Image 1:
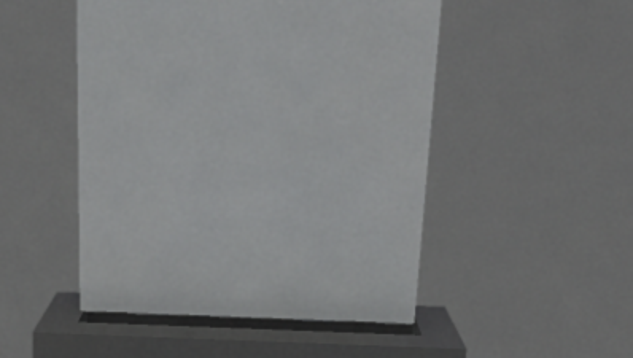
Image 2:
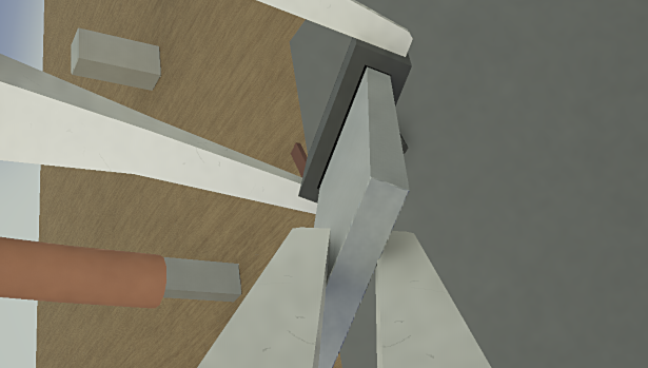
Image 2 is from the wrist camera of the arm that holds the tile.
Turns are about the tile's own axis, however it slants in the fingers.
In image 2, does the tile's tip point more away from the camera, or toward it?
away

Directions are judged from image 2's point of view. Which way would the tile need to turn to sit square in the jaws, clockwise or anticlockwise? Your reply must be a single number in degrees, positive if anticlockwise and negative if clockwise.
19

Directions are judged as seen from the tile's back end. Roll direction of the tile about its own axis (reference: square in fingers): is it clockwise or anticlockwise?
clockwise

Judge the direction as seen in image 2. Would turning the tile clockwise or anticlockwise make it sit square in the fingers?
anticlockwise

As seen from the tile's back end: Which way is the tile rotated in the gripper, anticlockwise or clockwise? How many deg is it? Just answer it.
clockwise, 19°
